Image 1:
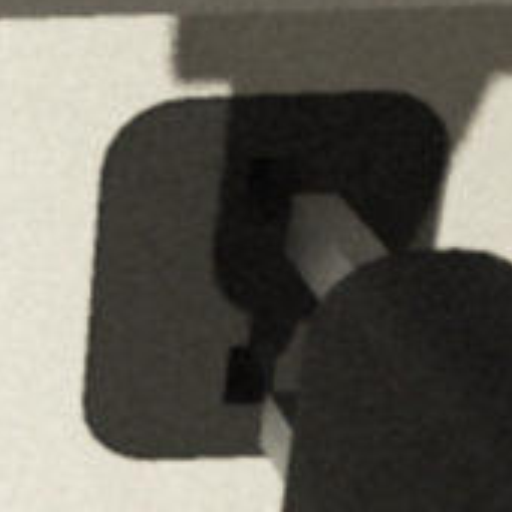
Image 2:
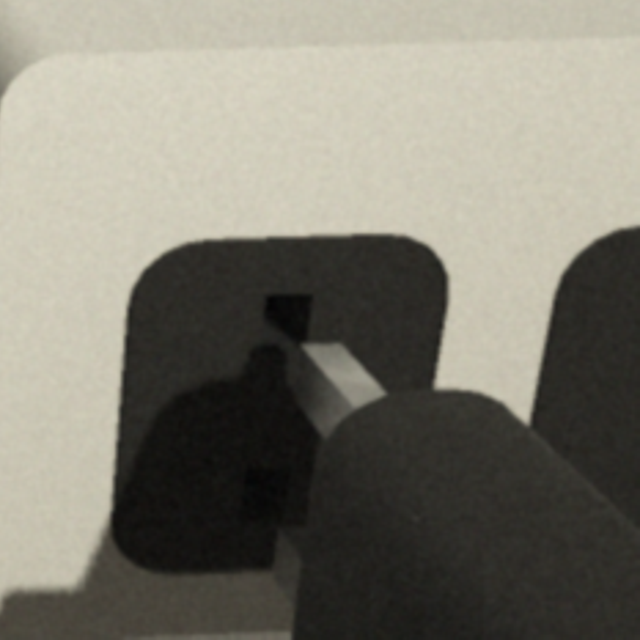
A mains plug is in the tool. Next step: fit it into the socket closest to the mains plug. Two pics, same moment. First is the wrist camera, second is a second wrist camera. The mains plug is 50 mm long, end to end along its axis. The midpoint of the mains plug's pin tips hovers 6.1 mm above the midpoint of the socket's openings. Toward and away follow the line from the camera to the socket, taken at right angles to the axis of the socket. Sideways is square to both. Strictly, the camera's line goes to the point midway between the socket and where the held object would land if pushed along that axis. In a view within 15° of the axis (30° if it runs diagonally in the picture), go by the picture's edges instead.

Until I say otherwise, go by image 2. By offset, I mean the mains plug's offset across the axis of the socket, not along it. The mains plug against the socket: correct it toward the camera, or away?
toward the camera

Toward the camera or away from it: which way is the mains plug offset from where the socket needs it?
Away

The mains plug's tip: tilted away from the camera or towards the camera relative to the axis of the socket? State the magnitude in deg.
0°
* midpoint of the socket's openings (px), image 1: (261, 284)
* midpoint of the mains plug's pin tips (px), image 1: (294, 319)
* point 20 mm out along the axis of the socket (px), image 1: (378, 448)
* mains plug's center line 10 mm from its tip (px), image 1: (353, 402)
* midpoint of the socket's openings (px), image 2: (274, 412)
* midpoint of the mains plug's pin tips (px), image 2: (302, 460)
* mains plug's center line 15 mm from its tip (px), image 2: (389, 577)
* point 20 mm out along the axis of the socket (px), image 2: (383, 559)
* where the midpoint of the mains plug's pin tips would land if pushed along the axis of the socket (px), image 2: (273, 420)
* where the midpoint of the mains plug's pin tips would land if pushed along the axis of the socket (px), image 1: (262, 275)

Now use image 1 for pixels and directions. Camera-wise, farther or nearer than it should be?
Nearer

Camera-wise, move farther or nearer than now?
Farther
